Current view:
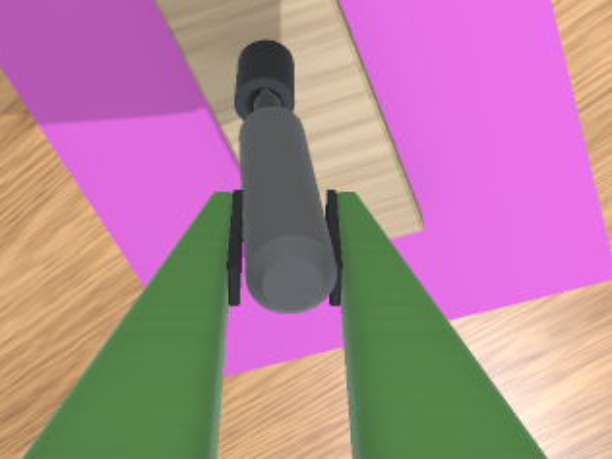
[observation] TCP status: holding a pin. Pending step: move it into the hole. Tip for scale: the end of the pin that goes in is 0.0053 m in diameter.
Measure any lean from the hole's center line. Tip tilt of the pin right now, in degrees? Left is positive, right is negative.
+4°
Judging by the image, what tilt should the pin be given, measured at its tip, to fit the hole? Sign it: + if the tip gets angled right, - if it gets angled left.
4°
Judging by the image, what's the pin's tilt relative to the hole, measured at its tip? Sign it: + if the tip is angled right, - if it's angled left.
-4°
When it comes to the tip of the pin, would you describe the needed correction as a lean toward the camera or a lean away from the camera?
Toward
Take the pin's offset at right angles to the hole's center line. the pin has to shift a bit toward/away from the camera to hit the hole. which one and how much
away, 4 mm
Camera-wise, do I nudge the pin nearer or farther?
farther
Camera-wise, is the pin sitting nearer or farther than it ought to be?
nearer
